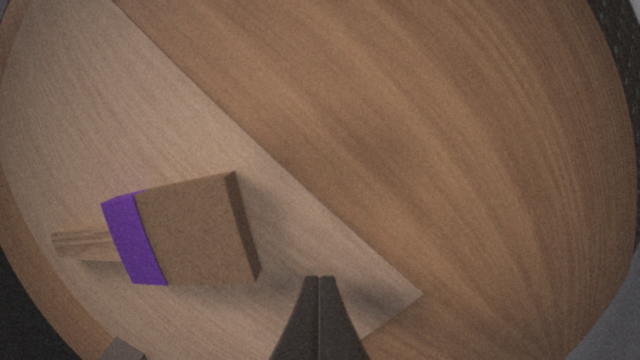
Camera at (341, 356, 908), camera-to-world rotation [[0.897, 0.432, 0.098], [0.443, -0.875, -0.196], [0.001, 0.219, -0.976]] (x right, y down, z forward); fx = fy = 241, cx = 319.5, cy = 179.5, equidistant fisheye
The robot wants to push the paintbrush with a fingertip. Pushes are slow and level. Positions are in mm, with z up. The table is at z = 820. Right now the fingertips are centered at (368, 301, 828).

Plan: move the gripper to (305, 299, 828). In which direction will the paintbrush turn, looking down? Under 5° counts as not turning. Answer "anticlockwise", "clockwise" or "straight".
anticlockwise

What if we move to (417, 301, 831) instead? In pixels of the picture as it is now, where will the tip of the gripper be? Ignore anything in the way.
(414, 318)

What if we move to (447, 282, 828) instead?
(431, 346)
